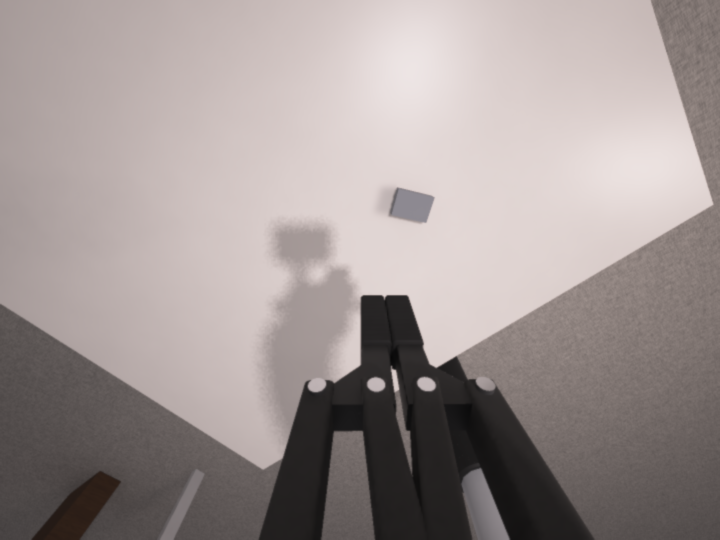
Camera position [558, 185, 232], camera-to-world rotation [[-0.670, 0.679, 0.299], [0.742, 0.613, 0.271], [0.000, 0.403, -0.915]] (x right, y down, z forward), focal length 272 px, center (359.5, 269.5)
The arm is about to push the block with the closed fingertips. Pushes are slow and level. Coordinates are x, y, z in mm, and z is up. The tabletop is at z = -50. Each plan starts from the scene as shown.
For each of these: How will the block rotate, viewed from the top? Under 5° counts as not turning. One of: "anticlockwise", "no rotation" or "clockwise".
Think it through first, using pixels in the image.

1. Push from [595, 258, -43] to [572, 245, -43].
Center of mass: [411, 205]
Path: [388, 230] to [395, 205]
Looking along the push, its line passes 16 mm left of the center of mass.
Pushing on the left turns it clockwise.
Answer: clockwise

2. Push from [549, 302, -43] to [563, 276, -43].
Center of mass: [411, 205]
Path: [449, 225] to [422, 219]
Looking along the push, its line passes 11 mm left of the center of mass.
Pushing on the left turns it clockwise.
Answer: clockwise
